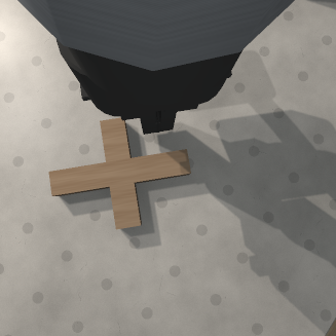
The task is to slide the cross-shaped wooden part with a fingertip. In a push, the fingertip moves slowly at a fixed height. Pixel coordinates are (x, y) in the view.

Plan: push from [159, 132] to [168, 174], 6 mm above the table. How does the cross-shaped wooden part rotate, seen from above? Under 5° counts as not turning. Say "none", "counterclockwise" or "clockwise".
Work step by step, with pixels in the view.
In the view, it goes mostly down.
The center of mass is at [121, 173].
The push's line passes right of the center of mass.
Pushing down, right of the center of mass, turns it clockwise.
Answer: clockwise
